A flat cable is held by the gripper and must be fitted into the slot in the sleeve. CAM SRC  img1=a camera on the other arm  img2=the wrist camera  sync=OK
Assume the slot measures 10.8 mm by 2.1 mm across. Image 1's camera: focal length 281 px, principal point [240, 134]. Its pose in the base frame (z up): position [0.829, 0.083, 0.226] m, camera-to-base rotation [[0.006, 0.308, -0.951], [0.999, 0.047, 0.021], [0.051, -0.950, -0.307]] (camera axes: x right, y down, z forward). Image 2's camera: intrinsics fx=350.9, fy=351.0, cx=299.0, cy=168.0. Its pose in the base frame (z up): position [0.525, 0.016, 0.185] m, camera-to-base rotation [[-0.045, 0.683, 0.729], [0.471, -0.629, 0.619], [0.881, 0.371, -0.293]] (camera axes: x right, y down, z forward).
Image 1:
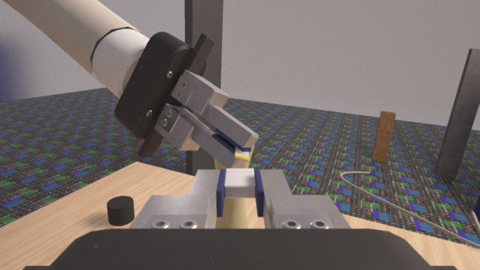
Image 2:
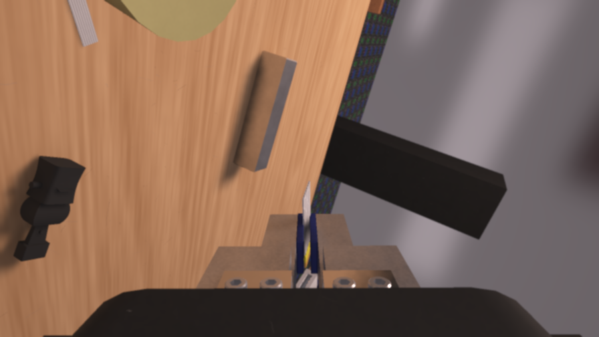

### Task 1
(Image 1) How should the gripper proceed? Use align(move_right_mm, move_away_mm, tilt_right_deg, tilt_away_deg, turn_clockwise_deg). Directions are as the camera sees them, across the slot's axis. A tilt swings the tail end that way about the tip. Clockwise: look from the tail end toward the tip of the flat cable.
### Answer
align(-1.4, 1.2, 0, -1, 16)
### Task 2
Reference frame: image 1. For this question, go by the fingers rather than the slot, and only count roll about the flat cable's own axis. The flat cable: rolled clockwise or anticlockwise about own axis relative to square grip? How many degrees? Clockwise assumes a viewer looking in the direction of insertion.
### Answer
15° clockwise
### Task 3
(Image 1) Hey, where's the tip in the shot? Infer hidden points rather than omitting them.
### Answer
[242, 159]
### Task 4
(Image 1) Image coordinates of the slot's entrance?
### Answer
[239, 173]
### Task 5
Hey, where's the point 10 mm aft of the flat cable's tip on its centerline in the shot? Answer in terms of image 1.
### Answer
[242, 155]
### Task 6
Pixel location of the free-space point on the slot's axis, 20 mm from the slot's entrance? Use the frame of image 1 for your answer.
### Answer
[239, 162]
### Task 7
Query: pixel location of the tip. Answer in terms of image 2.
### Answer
[307, 258]
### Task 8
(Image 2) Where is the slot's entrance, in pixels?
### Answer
[304, 283]
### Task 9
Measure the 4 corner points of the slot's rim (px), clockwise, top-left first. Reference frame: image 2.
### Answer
[308, 273], [311, 275], [300, 293], [296, 291]
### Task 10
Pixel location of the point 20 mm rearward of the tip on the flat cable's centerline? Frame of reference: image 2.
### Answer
[307, 232]
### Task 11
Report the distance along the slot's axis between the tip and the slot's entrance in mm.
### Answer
21 mm
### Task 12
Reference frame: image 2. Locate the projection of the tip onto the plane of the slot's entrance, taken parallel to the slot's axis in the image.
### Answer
[308, 282]
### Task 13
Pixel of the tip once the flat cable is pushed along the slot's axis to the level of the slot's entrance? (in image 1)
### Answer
[242, 171]
